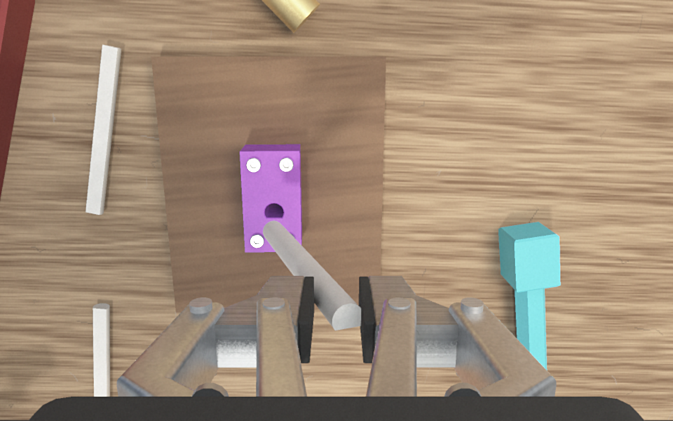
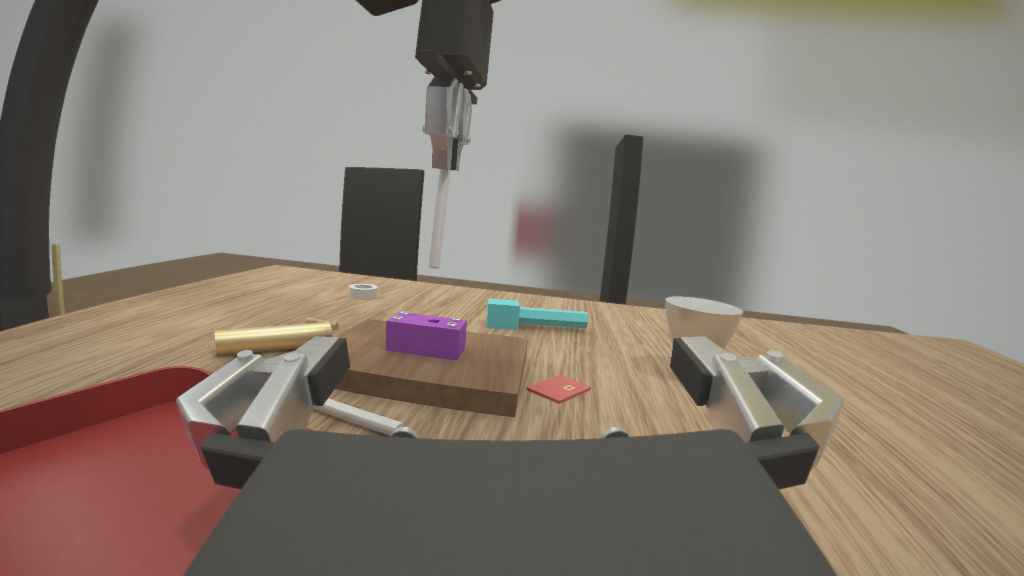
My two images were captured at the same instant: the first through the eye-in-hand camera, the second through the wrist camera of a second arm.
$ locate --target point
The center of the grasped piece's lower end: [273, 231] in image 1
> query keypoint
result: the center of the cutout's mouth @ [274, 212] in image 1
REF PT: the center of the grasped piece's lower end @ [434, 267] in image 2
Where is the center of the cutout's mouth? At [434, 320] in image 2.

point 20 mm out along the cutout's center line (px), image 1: [270, 227]
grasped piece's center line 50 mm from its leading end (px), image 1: [313, 278]
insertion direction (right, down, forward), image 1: [-0.05, -0.28, 0.96]
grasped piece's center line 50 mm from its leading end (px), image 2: [443, 187]
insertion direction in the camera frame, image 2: [-0.09, 0.98, 0.16]
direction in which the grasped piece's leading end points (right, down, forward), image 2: [-0.07, 0.99, -0.13]
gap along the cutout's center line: 0.0318 m
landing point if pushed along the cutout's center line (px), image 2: [431, 319]
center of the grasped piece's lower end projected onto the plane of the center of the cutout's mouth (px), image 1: [278, 207]

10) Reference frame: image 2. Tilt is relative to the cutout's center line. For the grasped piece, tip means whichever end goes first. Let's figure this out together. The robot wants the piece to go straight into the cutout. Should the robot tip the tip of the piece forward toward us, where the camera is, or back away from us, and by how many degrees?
Back away from us, 17 degrees.

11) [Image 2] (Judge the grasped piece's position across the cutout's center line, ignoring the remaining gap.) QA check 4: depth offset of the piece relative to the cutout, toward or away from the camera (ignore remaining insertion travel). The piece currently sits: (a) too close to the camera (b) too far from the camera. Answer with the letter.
b

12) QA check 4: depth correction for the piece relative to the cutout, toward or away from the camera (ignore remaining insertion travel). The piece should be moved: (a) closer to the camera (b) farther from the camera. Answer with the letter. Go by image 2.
a

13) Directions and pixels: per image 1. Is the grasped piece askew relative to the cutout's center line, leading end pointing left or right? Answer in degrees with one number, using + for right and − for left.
-16
